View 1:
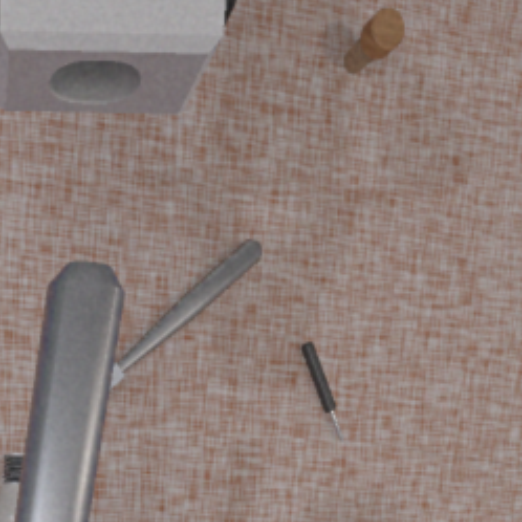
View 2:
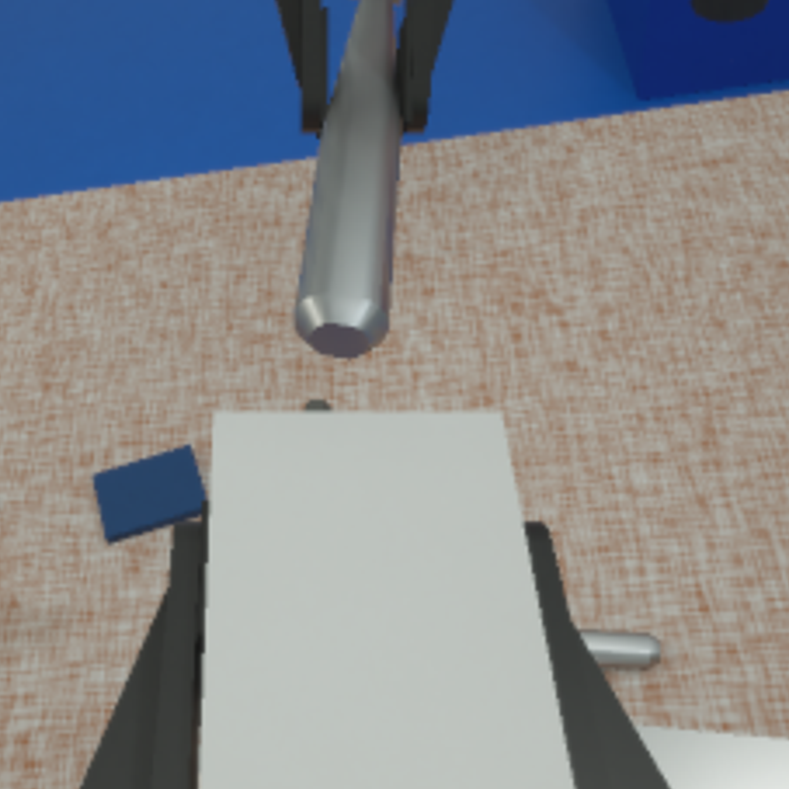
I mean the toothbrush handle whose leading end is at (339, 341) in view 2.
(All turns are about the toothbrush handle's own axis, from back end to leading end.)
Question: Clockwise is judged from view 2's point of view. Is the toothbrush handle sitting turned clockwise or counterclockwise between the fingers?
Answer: Clockwise

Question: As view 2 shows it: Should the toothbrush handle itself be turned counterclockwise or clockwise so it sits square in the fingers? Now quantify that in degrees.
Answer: Counterclockwise, 6°
